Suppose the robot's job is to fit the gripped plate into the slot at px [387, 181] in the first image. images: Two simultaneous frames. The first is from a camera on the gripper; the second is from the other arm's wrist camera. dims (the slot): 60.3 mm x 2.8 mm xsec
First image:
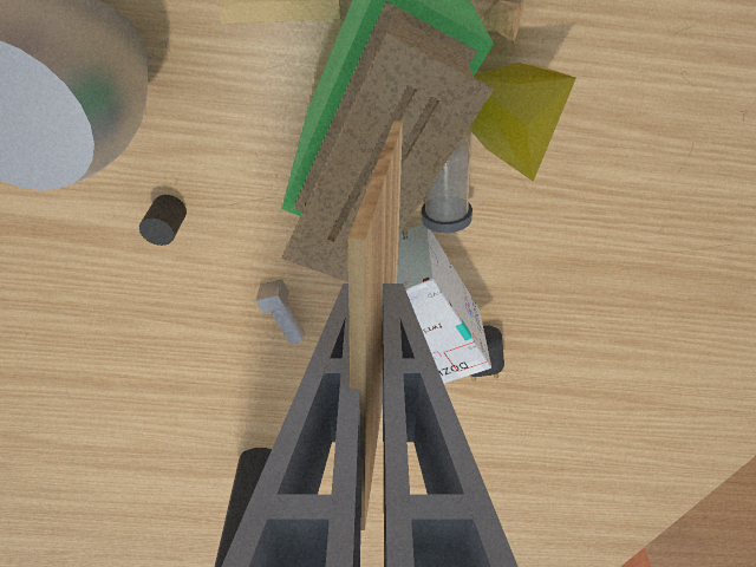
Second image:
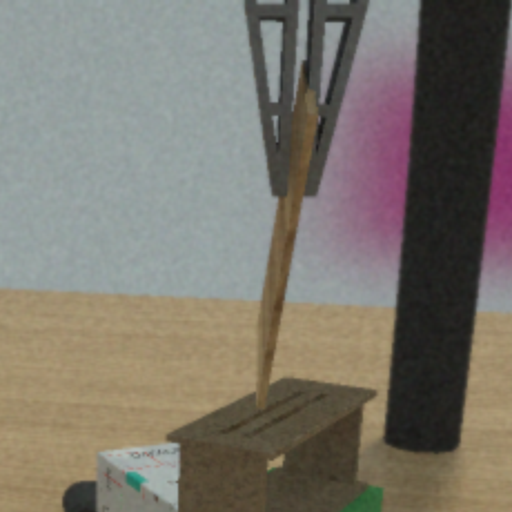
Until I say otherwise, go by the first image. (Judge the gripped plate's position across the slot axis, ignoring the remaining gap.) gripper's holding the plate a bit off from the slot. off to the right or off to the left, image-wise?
to the right
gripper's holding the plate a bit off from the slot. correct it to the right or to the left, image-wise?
to the left
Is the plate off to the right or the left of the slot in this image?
The right
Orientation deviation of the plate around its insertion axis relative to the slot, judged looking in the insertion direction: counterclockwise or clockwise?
counterclockwise
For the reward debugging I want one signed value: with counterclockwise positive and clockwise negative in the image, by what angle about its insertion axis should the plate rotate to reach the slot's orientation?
-26°
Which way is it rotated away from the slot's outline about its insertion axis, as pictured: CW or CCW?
CCW
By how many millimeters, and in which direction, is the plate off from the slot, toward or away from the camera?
6 mm away from the camera
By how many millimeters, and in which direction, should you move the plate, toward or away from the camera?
6 mm toward the camera
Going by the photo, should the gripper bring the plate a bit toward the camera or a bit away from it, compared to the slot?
A bit toward the camera, 6 mm.
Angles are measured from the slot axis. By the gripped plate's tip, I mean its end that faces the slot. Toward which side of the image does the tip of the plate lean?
Right
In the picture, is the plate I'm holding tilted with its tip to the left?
No
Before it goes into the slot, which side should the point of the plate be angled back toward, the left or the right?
It should be angled back toward the left.
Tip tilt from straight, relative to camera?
14° away from the camera.
